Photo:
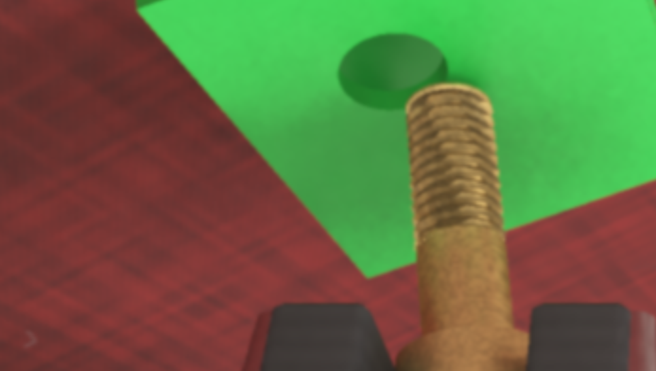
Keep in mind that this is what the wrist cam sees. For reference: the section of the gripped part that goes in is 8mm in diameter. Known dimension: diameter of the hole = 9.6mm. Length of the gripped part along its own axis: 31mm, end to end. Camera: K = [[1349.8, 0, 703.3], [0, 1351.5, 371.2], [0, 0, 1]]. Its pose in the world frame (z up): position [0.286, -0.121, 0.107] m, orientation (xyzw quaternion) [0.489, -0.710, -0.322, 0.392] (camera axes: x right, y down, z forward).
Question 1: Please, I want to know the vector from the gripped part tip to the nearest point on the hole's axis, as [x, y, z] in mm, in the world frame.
[5.4, 2.9, 0.0]

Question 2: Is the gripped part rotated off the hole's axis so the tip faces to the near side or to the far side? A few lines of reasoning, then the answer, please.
If it were straight, the gripped part would be seen about 48° from end-on
It's seen about 56° from end-on
Its back end leans 56 - 48 = 8° to the far side, so its tip points to the near side
Answer: Near side

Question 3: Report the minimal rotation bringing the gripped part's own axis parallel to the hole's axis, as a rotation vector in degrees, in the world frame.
[7, 6, 0]

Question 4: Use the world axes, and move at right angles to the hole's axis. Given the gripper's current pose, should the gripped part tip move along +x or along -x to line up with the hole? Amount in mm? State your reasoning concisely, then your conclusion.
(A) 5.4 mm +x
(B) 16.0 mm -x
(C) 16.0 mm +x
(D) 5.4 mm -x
Move right ≈ -4.3 mm, along [-0.27, -0.96, 0.00]
Move to the far side ≈ -4.4 mm, along [-0.96, 0.27, 0.00]
x: -4.3 × -0.27 + -4.4 × -0.96 = 5.4 mm
Answer: A

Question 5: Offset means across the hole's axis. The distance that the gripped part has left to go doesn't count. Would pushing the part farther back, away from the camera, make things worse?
Yes

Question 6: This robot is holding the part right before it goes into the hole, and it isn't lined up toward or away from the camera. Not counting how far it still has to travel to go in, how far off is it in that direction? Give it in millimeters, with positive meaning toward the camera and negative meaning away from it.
-4.4 mm

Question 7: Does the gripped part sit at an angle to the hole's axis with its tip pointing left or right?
Right

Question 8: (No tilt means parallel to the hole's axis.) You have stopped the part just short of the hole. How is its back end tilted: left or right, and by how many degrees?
Left, 5°

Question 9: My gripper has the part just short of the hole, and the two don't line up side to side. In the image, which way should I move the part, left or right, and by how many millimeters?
Left, 4.3 mm

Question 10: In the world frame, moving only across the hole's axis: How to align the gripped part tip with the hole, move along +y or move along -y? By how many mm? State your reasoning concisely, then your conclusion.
Move right ≈ -4.3 mm, along [-0.27, -0.96, 0.00]
Move to the far side ≈ -4.4 mm, along [-0.96, 0.27, 0.00]
y: -4.3 × -0.96 + -4.4 × 0.27 = 2.9 mm
Answer: +y, 2.9 mm
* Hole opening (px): [393, 72]
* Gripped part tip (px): [448, 105]
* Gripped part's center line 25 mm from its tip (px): [470, 355]

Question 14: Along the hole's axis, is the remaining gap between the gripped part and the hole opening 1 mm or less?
Yes
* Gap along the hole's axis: 0.8 mm
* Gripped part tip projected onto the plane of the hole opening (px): [447, 99]
